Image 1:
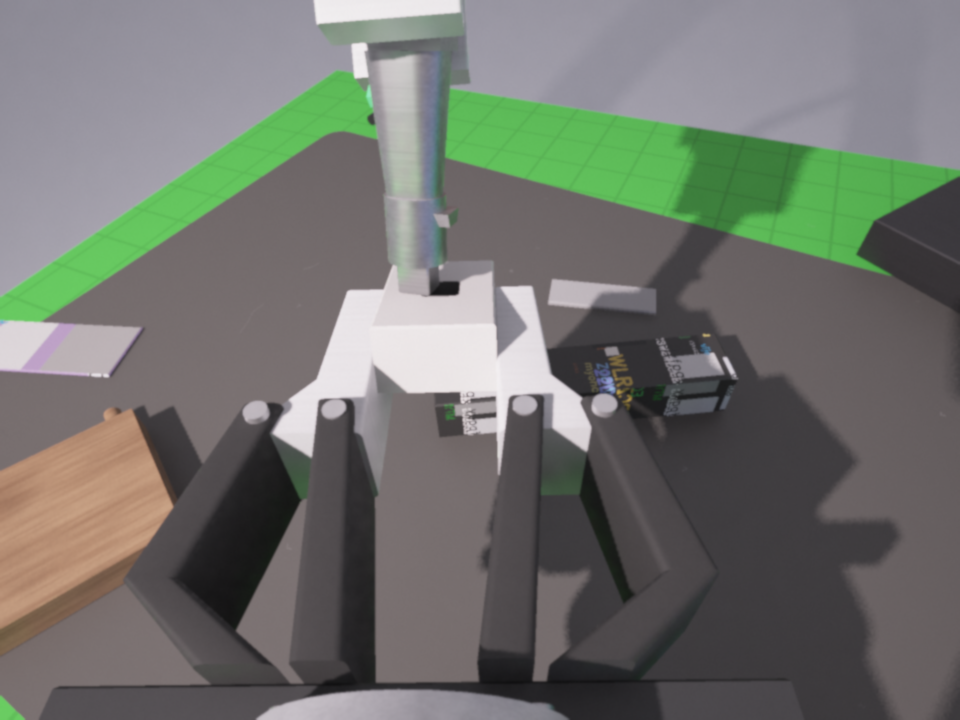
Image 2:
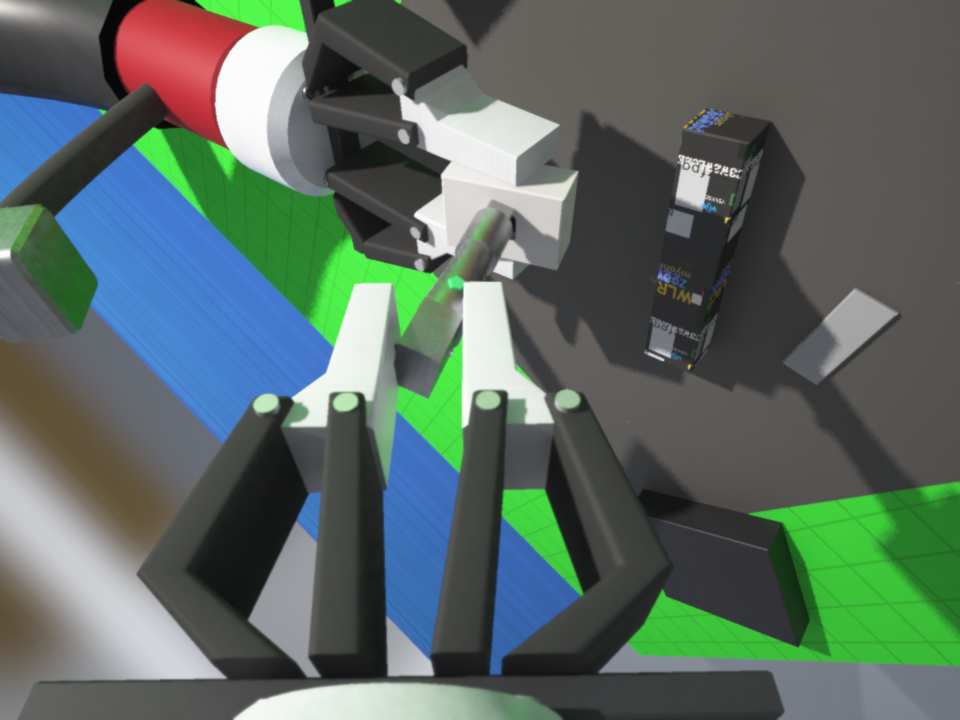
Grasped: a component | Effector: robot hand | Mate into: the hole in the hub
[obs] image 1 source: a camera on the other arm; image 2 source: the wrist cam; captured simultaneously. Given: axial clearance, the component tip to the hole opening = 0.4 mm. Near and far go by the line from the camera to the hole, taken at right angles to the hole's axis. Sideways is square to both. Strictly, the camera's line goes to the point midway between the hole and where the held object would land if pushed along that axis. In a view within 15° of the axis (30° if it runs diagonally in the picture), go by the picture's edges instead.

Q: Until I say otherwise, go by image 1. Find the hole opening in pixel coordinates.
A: (440, 288)
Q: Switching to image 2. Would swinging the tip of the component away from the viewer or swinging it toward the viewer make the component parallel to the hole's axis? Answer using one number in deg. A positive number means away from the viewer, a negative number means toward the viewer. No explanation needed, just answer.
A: 1.0
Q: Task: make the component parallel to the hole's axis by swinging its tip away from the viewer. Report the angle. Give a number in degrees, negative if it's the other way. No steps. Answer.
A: 1.0
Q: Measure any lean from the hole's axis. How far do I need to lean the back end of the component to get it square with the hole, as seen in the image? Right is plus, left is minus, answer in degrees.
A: -2.2°
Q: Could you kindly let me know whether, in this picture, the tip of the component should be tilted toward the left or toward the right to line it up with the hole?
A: The tip should be tilted toward the right.
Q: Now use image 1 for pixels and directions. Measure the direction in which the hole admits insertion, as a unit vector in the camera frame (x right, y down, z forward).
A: [0.03, 0.87, 0.50]
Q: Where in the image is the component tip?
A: (419, 288)
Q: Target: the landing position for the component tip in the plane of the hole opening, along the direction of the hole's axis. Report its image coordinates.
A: (419, 290)
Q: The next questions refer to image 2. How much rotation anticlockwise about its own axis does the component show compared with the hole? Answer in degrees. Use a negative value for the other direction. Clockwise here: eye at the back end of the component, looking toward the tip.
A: -15.6
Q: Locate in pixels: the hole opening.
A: (501, 226)
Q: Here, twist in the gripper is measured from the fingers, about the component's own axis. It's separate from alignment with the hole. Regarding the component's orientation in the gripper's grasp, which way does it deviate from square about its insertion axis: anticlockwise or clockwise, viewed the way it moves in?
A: Clockwise
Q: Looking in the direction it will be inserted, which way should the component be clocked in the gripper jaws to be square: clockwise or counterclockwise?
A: Counterclockwise
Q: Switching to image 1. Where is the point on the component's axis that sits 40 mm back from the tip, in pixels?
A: (410, 101)
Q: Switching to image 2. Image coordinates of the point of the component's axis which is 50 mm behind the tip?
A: (437, 328)
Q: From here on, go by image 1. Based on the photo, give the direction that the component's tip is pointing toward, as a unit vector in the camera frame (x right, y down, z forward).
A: [-0.01, 0.88, 0.47]
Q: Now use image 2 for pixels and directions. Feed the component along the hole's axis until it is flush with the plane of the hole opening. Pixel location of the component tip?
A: (500, 212)
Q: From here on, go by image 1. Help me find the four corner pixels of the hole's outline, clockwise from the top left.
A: (423, 281), (460, 281), (458, 295), (420, 296)
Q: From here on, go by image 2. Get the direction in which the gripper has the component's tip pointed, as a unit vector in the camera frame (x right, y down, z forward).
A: [0.33, -0.73, 0.60]
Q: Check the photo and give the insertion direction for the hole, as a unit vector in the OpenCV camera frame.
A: [0.36, -0.70, 0.61]
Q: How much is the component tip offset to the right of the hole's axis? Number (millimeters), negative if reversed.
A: -2.7
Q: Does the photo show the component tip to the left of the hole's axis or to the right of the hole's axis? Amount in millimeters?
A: left, 2.7 mm
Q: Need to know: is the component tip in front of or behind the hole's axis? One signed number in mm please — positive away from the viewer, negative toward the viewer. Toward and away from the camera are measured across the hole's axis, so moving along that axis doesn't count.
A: -4.2
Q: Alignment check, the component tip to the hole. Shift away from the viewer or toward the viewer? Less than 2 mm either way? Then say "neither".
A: away
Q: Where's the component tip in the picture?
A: (499, 212)
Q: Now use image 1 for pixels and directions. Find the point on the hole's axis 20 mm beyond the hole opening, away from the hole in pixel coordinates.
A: (435, 203)
